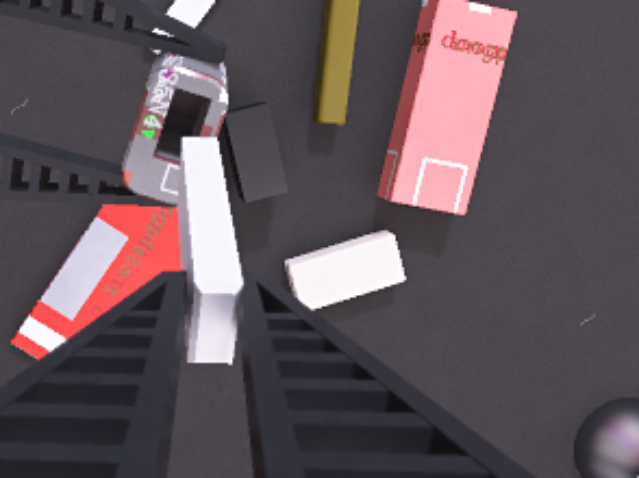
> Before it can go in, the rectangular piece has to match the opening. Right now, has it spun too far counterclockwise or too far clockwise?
counterclockwise

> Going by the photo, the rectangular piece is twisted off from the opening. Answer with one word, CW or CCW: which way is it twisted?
CCW

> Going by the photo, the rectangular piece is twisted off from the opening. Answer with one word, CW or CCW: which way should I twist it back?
CW

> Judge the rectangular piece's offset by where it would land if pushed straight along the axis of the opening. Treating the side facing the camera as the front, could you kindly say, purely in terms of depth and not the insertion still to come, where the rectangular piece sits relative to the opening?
Behind it

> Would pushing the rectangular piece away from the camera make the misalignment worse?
Yes

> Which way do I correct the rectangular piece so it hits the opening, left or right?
left

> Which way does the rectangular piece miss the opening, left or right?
right

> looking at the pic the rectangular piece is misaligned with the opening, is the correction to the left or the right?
to the left

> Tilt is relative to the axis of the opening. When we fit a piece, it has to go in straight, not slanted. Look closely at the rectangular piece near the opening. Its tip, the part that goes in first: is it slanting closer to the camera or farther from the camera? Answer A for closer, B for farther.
A

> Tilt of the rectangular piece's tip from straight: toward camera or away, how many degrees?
Toward, 8°

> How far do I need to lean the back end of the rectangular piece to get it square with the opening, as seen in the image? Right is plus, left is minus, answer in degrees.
-5°

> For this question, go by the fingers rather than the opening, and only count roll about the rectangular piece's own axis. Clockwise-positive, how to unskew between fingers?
-5°

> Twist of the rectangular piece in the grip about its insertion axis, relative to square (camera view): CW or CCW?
CW
